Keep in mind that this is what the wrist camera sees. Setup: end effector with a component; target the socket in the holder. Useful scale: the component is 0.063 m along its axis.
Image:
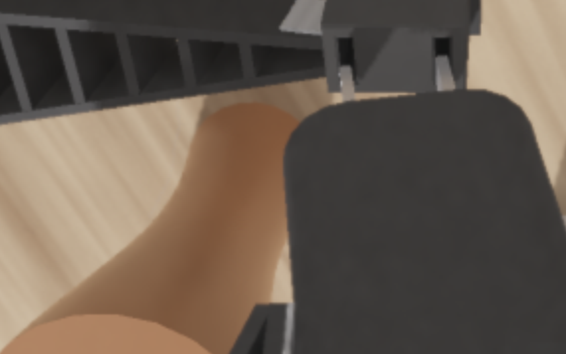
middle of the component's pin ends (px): (394, 80)
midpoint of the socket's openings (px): (394, 60)
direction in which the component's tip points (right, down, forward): [-0.13, -0.65, 0.75]
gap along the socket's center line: 1.4 mm
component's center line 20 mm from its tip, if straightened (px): (382, 175)
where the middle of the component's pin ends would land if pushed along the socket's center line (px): (395, 74)

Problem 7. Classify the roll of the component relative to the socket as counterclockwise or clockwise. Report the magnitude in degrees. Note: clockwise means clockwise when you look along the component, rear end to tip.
0°

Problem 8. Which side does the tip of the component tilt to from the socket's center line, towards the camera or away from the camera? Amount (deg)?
3° away

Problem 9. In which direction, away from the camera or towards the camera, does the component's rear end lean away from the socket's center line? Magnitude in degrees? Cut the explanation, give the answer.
3° towards

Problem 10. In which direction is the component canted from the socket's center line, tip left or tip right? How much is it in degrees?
10° left

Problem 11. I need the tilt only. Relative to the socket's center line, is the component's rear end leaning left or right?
right

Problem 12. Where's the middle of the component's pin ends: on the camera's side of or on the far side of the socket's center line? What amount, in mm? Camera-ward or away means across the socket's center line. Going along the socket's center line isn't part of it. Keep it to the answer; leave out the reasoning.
2.1 mm to the far side
